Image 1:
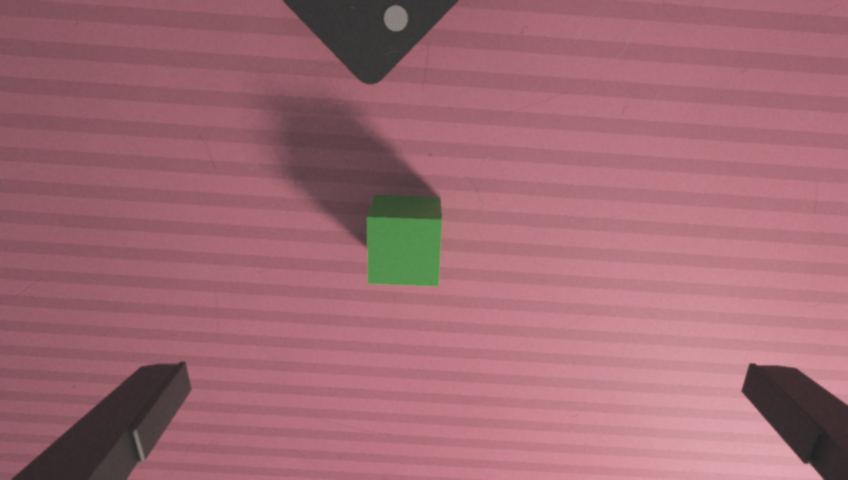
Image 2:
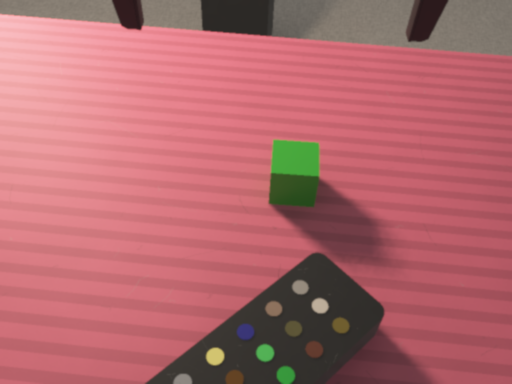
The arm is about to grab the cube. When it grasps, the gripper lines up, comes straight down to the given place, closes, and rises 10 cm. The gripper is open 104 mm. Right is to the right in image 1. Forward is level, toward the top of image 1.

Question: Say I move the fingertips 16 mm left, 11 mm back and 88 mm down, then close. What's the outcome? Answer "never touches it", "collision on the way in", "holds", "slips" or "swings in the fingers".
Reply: holds

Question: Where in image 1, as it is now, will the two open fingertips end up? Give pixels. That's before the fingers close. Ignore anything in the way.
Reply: [257, 244] and [547, 244]

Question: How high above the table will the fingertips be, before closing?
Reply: 15 mm
